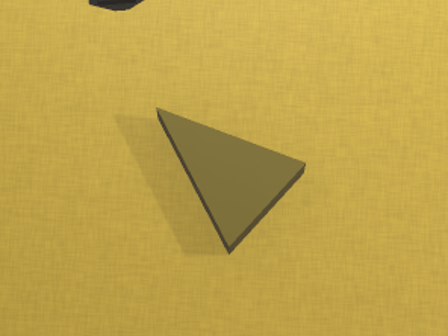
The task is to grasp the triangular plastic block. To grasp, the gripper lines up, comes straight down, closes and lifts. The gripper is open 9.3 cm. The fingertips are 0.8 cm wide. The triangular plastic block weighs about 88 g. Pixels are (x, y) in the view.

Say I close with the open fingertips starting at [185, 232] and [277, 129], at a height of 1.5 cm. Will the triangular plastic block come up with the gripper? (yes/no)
yes
